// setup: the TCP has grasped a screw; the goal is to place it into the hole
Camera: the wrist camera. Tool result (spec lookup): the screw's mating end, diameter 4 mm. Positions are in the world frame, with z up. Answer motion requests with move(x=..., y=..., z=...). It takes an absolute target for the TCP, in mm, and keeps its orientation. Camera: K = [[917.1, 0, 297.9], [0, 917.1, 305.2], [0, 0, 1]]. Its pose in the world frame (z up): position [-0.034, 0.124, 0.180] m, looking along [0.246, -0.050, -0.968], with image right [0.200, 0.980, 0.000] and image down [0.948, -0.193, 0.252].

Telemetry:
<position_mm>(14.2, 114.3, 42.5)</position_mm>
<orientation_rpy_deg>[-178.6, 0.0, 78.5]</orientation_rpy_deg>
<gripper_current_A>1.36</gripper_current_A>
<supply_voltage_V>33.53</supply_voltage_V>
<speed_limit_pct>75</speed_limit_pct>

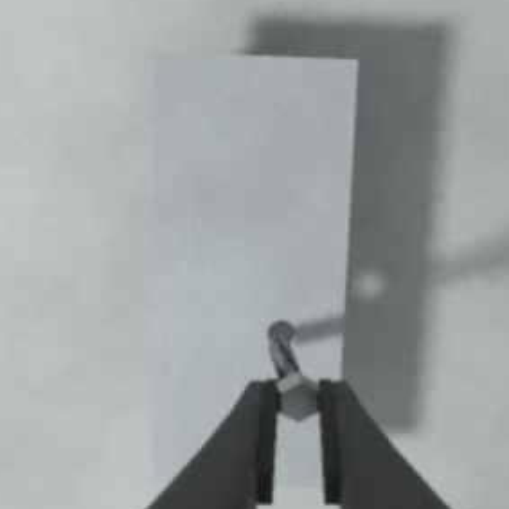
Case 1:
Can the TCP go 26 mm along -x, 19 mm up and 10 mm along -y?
move(x=-11.8, y=104.3, z=61.5)

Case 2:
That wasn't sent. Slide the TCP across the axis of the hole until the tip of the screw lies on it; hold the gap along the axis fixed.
move(x=13.2, y=115.0, z=42.5)
